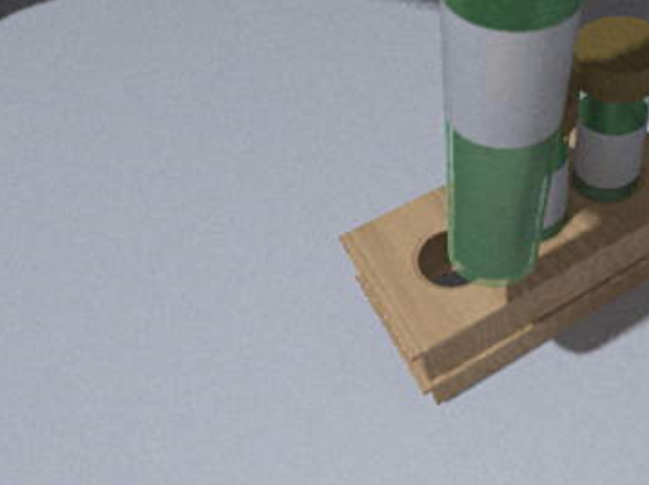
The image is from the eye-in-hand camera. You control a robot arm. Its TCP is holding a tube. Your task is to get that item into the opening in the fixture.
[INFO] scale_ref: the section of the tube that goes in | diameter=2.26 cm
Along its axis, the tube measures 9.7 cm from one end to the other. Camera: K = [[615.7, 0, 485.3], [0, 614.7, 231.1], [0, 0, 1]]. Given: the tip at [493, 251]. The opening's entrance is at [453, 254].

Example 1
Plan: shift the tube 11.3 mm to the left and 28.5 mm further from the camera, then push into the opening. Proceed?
No. Swing the tube's rear end 6° to the left and 2° further from the camera, pivoting on its tip. Then make that move, and guide it straight in.
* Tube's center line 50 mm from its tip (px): [504, 97]
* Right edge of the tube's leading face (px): [532, 247]
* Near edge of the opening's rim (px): [457, 284]
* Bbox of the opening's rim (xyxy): [417, 226, 489, 284]
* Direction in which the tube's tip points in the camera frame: [-0.03, 0.60, 0.80]
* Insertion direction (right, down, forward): [0.07, 0.62, 0.78]
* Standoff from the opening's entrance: 36.8 mm
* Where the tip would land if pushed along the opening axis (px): [501, 324]
